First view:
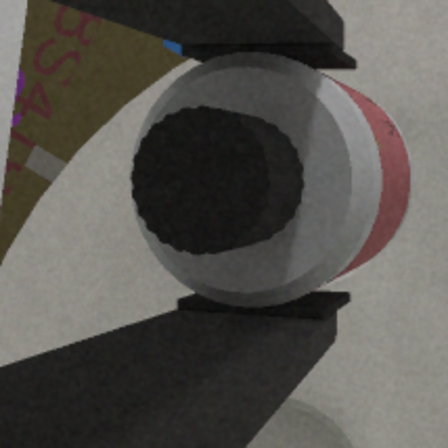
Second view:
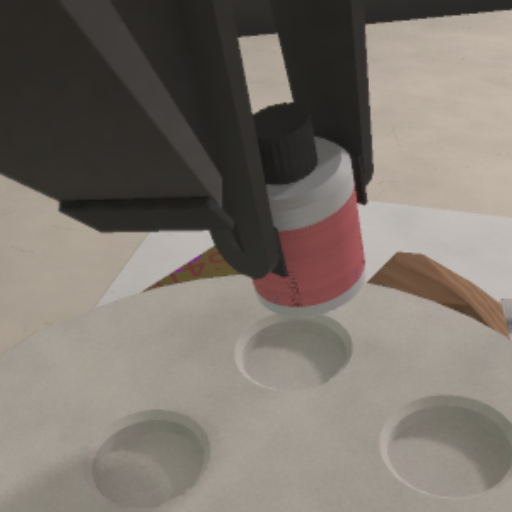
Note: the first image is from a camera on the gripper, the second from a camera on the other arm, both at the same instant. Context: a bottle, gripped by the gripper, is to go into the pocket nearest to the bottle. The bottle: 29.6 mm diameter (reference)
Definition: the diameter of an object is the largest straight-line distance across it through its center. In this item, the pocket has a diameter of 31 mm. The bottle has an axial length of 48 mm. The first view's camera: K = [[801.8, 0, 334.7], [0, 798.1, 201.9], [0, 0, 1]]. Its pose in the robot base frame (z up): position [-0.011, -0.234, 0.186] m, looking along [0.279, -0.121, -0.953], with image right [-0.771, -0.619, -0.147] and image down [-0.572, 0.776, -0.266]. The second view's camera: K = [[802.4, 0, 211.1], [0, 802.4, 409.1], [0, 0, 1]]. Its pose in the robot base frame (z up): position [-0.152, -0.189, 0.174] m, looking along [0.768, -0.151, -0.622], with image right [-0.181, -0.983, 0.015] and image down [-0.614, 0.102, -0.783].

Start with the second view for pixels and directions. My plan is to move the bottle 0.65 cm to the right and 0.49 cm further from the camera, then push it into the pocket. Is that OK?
No. That move goes the wrong way. Tilt the bottle's rear end 6° to the right, pivoting on its leading end. Move the bottle 0.65 cm to the left and 0.49 cm further from the camera. Then push it straight in.
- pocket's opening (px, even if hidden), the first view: x=306, y=195
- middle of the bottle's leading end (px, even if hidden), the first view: x=321, y=179
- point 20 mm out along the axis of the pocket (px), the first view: x=281, y=186
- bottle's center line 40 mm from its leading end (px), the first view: x=229, y=180
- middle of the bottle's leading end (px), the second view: x=311, y=284
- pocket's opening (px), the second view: x=292, y=348
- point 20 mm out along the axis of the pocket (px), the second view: x=288, y=295
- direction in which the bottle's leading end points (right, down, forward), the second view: [0.25, 0.65, 0.72]
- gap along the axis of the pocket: 2.70 cm
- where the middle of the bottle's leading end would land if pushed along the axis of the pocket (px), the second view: x=315, y=358
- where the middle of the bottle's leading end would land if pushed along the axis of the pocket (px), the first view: x=348, y=192
